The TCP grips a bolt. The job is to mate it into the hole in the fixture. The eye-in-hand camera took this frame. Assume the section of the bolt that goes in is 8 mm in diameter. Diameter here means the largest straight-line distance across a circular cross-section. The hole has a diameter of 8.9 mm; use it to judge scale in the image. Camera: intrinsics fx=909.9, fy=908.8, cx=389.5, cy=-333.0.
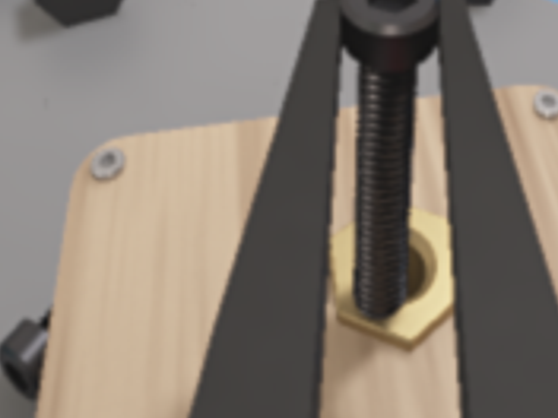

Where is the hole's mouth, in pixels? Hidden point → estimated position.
(397, 263)
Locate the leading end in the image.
(379, 294)
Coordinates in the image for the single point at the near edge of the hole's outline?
(395, 294)
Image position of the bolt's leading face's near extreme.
(378, 321)
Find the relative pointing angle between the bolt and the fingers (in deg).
93°
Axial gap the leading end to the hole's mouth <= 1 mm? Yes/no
yes
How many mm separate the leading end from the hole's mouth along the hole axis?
0 mm
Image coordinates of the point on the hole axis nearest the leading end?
(397, 261)
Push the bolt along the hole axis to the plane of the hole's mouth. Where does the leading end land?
(379, 296)
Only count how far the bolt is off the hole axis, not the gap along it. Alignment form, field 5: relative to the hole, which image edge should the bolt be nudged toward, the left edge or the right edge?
Right edge
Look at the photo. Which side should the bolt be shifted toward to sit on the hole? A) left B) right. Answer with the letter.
B
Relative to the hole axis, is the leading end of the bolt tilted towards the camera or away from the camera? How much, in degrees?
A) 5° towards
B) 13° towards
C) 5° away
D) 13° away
A
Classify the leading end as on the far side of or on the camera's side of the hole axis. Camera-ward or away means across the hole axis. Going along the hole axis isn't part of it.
camera's side
